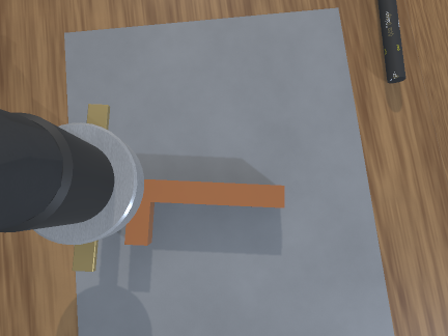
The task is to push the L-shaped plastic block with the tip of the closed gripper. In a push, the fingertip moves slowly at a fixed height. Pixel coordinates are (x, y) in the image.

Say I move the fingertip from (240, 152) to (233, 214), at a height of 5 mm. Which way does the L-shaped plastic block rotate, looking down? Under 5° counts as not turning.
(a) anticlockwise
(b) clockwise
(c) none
b
